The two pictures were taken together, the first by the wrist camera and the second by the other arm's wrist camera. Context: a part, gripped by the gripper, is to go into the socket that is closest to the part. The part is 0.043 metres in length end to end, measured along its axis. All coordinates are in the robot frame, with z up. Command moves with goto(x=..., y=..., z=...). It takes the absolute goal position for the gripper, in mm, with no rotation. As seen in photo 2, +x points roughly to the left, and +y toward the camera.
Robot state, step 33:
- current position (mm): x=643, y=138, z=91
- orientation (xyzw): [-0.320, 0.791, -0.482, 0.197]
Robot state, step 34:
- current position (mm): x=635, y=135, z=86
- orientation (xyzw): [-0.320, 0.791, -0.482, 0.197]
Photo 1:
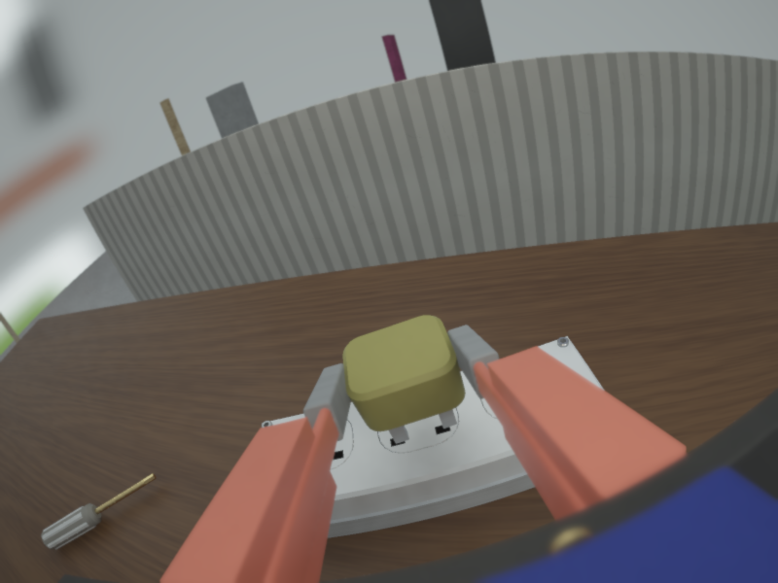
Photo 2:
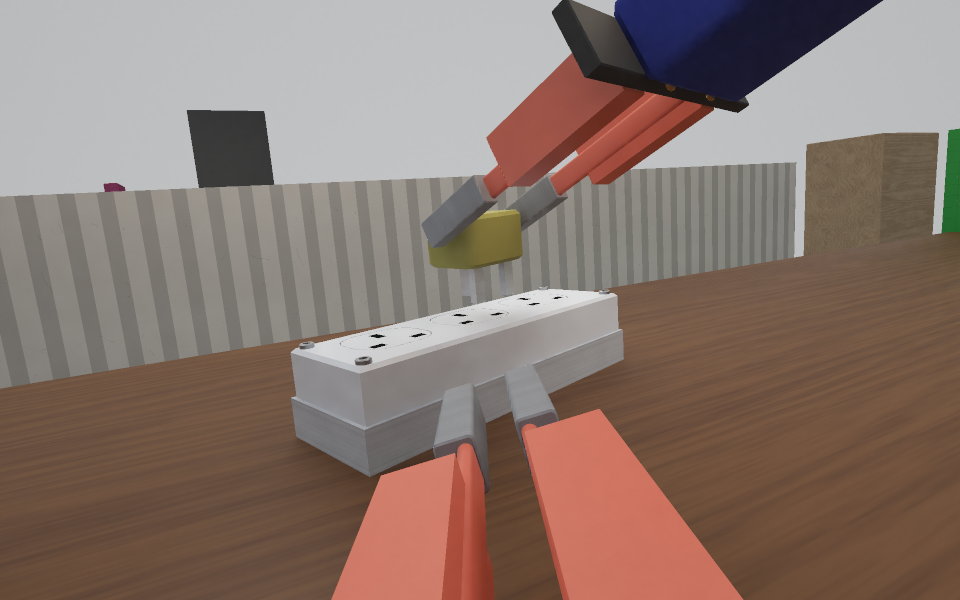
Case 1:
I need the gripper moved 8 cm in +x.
goto(x=715, y=135, z=86)
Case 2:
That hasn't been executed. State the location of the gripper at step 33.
x=643, y=138, z=91
